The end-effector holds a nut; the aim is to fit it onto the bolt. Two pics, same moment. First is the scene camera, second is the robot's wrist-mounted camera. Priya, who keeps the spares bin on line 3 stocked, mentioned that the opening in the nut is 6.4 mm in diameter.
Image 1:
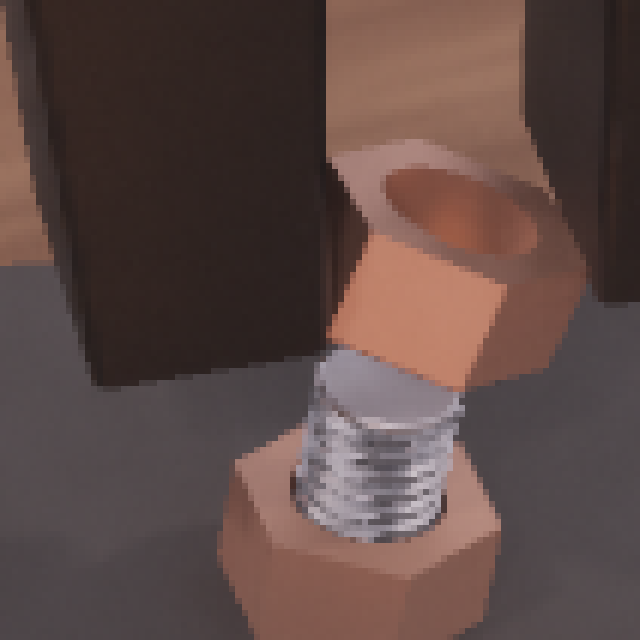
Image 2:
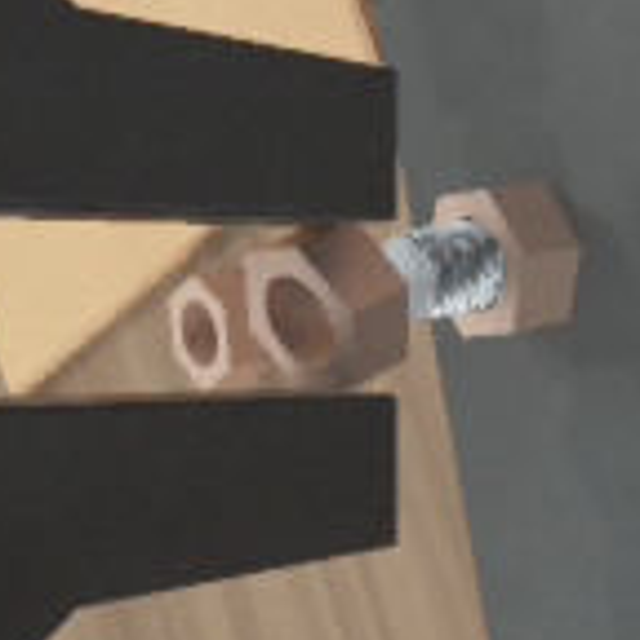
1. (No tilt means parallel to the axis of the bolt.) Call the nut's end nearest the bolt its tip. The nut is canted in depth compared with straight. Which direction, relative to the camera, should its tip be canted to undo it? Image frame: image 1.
Away from the camera
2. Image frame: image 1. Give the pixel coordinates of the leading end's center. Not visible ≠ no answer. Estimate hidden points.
[412, 320]
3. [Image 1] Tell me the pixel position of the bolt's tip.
[389, 381]
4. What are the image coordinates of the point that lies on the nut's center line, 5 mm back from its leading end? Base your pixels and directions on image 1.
[460, 213]
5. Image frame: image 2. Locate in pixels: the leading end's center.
[358, 290]
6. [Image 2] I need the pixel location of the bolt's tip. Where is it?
[405, 277]
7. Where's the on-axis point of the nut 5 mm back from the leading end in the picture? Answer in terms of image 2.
[300, 321]
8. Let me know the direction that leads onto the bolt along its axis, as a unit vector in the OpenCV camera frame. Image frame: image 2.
[0.72, -0.17, 0.67]
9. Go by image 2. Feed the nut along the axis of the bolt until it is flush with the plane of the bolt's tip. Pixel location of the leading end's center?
[401, 282]
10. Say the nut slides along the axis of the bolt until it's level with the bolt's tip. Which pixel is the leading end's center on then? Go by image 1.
[399, 388]
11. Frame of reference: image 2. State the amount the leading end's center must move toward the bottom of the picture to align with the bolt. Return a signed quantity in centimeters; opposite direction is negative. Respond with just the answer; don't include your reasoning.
0.0
